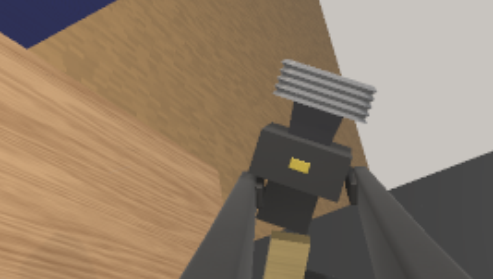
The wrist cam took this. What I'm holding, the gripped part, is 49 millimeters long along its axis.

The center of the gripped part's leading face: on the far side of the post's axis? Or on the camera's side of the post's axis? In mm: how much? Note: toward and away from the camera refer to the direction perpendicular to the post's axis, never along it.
Far side, 2 mm
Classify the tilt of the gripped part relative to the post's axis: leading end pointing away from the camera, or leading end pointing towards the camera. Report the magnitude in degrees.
Towards, 10°
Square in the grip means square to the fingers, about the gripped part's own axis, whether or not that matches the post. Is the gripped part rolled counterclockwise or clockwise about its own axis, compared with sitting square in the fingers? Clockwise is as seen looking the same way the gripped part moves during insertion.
Clockwise
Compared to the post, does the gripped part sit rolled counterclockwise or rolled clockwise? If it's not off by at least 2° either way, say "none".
Clockwise
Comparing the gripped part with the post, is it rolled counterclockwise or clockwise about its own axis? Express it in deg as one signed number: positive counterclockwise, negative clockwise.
-9
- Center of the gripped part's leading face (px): (282, 223)
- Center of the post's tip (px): (290, 237)
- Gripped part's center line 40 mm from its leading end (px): (321, 100)
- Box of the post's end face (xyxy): [271, 230, 310, 244]
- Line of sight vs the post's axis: 64°
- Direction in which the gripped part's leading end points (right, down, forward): [-0.30, 0.95, 0.10]
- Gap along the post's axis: 3 mm
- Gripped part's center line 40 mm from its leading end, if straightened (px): (305, 99)
